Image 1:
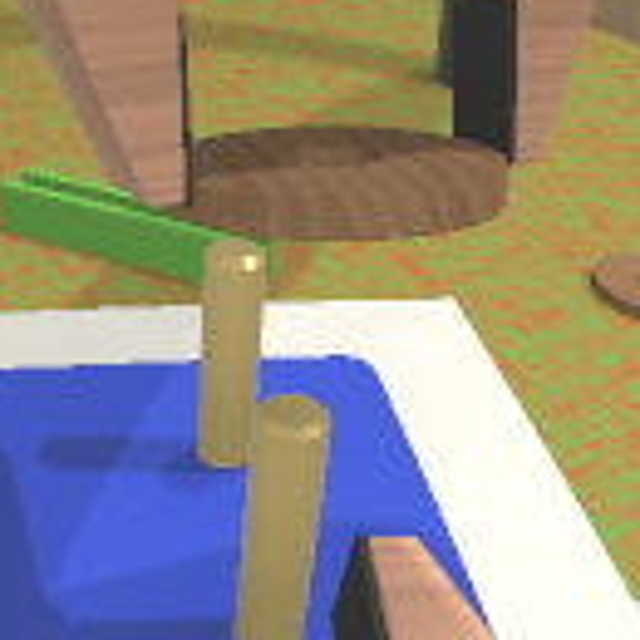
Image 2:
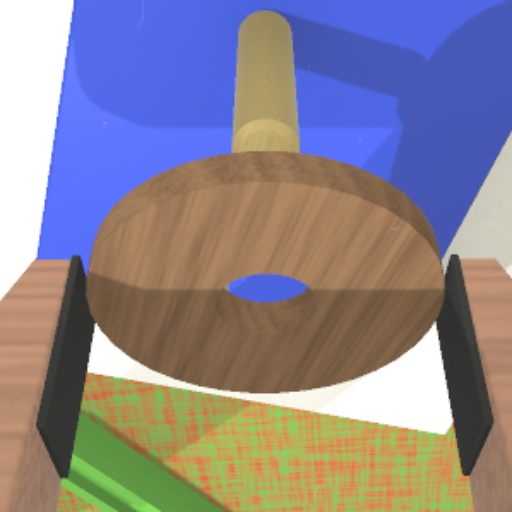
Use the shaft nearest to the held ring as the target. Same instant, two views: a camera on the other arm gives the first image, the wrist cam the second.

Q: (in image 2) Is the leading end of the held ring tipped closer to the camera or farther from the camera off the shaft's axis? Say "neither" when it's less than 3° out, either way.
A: closer
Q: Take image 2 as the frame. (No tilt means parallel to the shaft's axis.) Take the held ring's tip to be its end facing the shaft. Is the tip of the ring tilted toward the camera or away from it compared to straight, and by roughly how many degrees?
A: Toward the camera, 11°
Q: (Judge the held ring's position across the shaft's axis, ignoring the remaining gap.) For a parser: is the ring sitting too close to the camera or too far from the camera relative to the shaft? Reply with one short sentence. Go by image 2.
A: It is too close to the camera.
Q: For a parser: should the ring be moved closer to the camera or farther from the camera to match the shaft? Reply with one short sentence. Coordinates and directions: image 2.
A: It should be moved farther from the camera.
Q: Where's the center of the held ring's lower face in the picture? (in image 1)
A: [332, 194]
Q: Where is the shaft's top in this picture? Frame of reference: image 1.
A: [292, 410]
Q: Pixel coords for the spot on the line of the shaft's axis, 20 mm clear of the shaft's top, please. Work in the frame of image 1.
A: [304, 286]
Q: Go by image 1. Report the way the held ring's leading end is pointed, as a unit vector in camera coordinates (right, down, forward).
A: [0.07, 0.90, 0.43]
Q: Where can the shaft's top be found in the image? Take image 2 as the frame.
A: [265, 152]
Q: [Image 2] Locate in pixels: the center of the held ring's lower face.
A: [266, 273]
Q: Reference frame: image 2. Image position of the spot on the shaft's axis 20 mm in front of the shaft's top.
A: [266, 227]
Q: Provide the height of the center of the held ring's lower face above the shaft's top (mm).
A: 35.5 mm
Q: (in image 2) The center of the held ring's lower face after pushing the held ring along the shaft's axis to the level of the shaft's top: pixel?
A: [265, 126]
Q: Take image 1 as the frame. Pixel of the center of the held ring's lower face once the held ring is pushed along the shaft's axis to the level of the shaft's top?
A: [309, 428]
